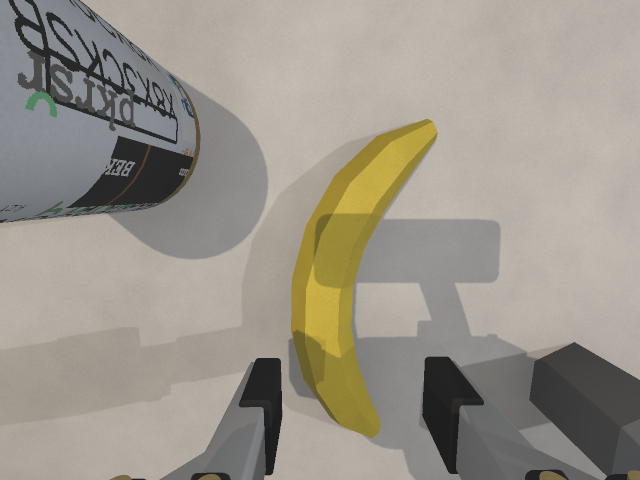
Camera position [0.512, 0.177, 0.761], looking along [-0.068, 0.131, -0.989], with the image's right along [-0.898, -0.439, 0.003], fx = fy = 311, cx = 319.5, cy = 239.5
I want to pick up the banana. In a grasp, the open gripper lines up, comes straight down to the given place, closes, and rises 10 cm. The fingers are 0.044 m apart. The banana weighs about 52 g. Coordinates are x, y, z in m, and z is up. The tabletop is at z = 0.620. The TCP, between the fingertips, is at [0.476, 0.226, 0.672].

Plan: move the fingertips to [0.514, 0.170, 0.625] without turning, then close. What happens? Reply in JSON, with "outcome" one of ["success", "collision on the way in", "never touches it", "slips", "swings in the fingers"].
{"outcome": "collision on the way in"}
